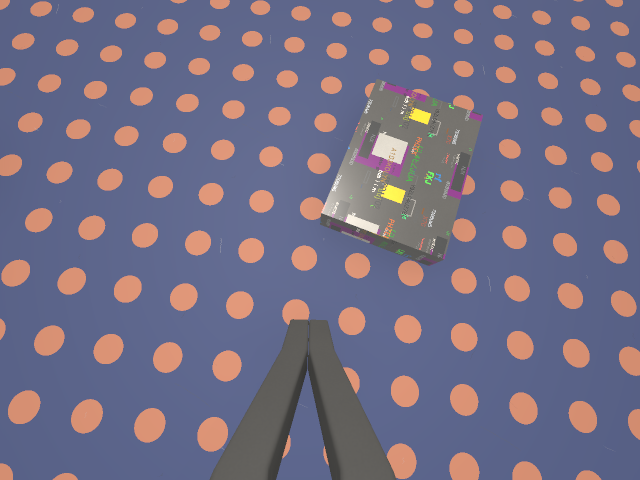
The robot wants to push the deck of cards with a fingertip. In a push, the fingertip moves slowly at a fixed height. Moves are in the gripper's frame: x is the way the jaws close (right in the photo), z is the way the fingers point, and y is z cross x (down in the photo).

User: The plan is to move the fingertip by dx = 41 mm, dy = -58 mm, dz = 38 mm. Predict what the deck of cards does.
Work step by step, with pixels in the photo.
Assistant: The push goes from (308, 330) to (384, 202).
In the photo, it goes mostly up.
The center of mass is at (402, 169). Projected to the push's height, it's at (405, 164).
The push's line passes through the center of mass.
Pushing up, through the center of mass, slides it with almost no turn.
Answer: It slides along with almost no turn.
